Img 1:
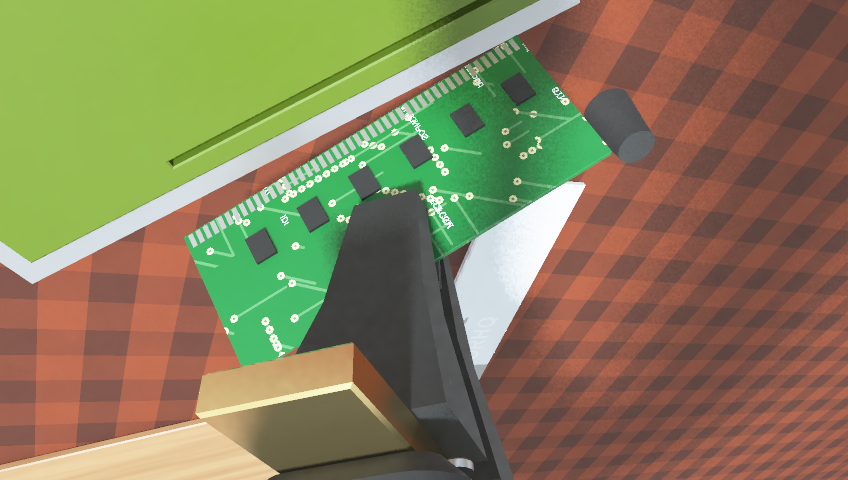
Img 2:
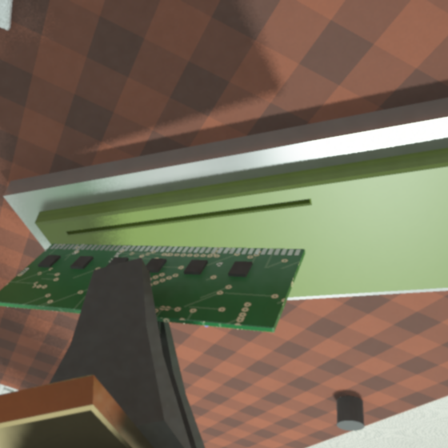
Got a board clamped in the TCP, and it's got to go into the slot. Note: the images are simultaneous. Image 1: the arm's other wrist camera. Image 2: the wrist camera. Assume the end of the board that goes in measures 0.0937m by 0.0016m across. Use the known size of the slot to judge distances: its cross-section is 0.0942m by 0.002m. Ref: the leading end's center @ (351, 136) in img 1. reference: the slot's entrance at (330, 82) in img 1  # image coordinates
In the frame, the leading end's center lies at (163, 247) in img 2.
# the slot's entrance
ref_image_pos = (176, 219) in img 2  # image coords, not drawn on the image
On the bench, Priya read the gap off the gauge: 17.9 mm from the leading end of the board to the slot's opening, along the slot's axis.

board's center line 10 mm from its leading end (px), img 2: (151, 262)
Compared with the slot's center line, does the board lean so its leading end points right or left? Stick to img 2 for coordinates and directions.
right
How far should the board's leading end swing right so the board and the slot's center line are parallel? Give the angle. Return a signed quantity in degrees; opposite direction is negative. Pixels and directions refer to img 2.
-16
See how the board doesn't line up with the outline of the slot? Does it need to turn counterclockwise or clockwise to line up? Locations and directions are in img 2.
counterclockwise
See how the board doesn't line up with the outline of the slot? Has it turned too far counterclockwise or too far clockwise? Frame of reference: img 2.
clockwise
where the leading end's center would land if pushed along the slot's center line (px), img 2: (172, 210)
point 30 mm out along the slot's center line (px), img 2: (162, 285)
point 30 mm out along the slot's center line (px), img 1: (353, 152)
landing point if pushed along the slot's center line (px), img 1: (338, 96)
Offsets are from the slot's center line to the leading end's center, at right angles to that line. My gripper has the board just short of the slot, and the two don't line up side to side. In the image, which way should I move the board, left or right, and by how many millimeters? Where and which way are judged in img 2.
Right, 2.2 mm
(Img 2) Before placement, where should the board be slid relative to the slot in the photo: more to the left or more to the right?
It should be slid more to the right.
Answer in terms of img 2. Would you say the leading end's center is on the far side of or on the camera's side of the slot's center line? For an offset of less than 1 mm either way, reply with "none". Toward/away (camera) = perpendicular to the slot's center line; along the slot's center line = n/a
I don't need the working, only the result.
camera's side
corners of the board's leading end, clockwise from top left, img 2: (57, 243), (296, 248), (297, 253), (59, 247)
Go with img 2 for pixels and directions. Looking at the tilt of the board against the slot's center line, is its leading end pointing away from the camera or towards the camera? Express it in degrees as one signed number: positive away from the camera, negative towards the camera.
15
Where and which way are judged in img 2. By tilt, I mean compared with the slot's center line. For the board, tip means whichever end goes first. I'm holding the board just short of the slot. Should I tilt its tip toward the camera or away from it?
Toward the camera.
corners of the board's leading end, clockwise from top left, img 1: (191, 231), (507, 39), (508, 43), (195, 234)
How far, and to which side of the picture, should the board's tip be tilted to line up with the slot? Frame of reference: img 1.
11° to the right
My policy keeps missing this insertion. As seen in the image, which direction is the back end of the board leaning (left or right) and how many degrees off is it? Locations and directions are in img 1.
Right, 11 degrees
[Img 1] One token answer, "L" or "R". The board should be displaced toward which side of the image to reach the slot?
L
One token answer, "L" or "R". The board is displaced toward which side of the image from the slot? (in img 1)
R
